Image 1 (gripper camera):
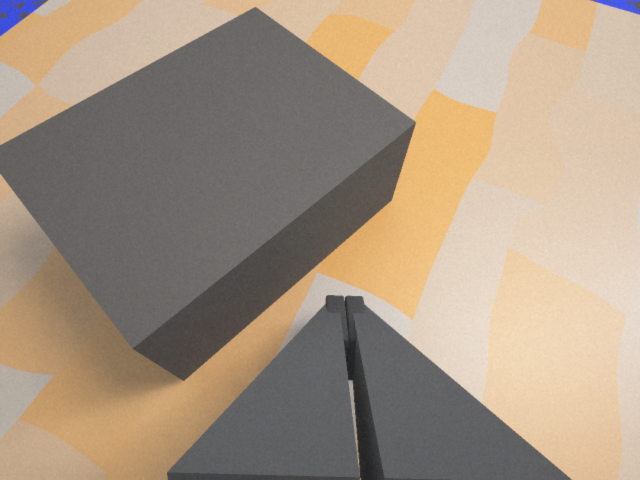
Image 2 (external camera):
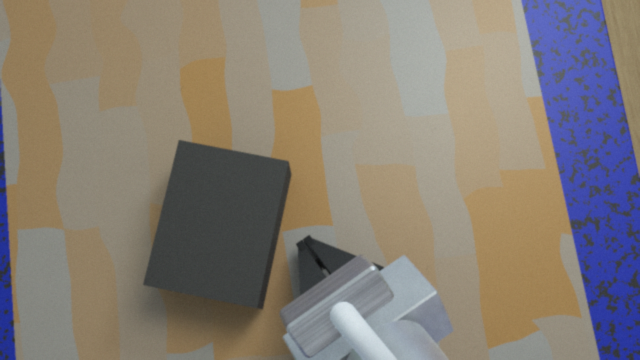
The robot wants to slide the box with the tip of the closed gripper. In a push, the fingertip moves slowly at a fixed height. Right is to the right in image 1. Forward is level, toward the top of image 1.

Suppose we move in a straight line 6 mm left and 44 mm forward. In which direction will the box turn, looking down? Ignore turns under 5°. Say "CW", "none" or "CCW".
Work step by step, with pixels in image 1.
The push goes from (343, 313) to (325, 204).
In image 1, it goes mostly up.
The center of mass is at (222, 180). Projected to the push's height, it's at (228, 200).
The push's line passes right of the center of mass.
Pushing up, right of the center of mass, turns it counterclockwise.
Answer: CCW

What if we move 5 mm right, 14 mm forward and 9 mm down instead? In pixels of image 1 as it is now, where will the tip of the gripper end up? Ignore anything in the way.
(352, 285)

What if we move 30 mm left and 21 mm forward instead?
(260, 257)
